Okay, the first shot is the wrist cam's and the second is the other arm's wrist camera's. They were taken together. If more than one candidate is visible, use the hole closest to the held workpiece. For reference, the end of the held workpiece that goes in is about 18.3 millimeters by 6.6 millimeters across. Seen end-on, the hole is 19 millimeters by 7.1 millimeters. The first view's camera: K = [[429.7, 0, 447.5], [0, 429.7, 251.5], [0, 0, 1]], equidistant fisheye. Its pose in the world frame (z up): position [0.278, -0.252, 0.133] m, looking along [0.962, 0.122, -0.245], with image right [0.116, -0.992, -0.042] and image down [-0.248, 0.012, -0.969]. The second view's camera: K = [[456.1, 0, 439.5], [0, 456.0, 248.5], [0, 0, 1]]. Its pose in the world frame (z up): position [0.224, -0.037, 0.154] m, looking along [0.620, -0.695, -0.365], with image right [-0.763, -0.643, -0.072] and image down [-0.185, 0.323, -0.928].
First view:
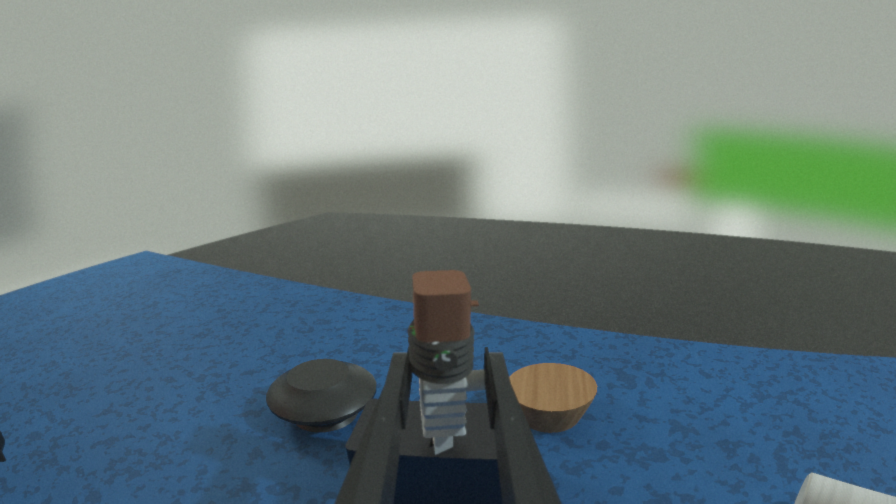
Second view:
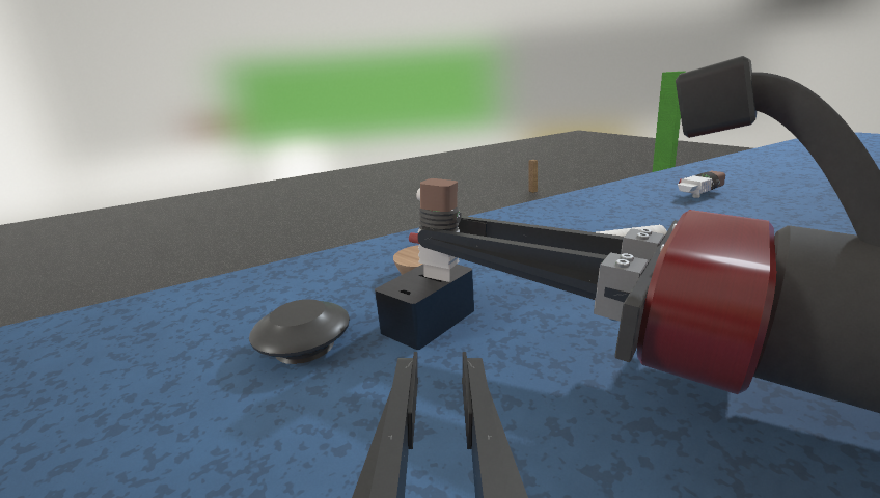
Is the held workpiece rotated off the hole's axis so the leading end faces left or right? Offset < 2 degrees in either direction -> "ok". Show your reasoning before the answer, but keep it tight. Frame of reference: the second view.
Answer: Leading end at [439, 277]
50 mm back along its center line: [438, 201]
If it were straight, that would be at [432, 201]
The difference has a component of 6.0 px right
At about 1.68 px/mm, that's 6.0 / 1.68 = 3.6 mm
Its top leans asin(3.6 / 50) = 4° that way, so its leading end points left
Final answer: left
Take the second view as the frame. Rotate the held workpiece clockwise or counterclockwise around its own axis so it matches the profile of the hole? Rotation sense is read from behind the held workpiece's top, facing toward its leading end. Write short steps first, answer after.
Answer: Across its leading end, its midline runs from [427, 275] to [450, 279]
Matched to the hole, that would run from [429, 274] to [449, 281]
So it's rolled about 13° counterclockwise
Final answer: clockwise
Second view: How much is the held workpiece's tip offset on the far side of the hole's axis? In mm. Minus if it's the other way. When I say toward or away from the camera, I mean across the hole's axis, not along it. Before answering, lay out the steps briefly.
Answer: The second view: leading end at [439, 277], hole at [433, 276]
The first view: leading end at [441, 437], hole at [443, 431]
Let g be the gap along the axis, d the offset away from the second view's camera, and s the offset to the right in the second view
s ≈ 3.7 mm
In the second view it looks -0.8 mm out along the axis: 0.91 g + 0.42 d = -0.8
In the first view it looks -0.6 mm across the axis (right is positive): 0.84 d + 0.55 s = -0.6
Solving: g = 0.6 mm, d = -3.1 mm
Final answer: -3.1
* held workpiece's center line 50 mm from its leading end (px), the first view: [440, 316]
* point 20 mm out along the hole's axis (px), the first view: [440, 386]
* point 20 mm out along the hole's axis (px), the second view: [430, 247]
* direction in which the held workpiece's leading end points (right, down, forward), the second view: [0.00, 0.93, 0.36]
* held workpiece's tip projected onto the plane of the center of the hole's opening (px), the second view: [439, 278]
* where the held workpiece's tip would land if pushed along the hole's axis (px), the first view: [442, 439]
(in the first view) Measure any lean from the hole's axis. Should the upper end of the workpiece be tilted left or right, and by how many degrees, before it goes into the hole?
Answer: Left, 2 degrees
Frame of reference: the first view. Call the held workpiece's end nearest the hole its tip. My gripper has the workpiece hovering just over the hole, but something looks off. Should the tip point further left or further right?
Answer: Further right.
